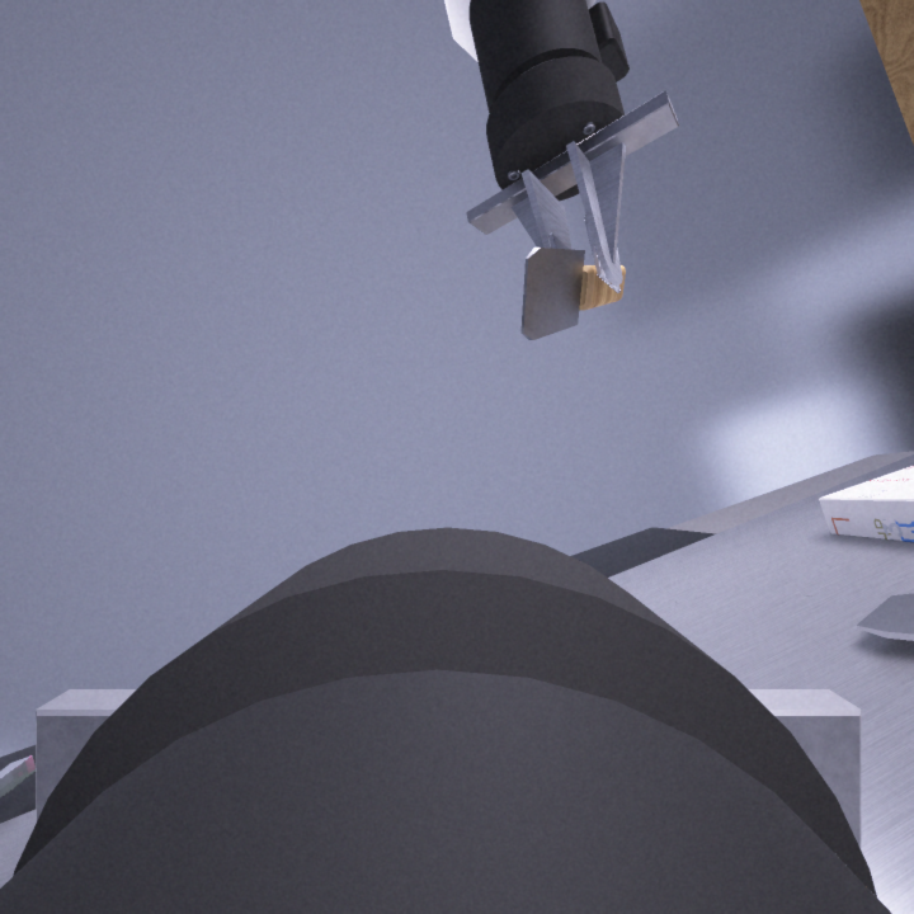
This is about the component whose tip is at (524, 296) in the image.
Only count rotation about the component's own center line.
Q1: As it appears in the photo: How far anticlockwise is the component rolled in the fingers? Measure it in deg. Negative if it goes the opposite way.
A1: -26
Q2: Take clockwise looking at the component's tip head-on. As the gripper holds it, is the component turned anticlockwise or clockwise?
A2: Clockwise
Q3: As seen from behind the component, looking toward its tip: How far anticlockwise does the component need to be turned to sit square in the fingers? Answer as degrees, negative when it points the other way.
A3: -26
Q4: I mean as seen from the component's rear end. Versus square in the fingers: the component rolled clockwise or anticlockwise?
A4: Anticlockwise
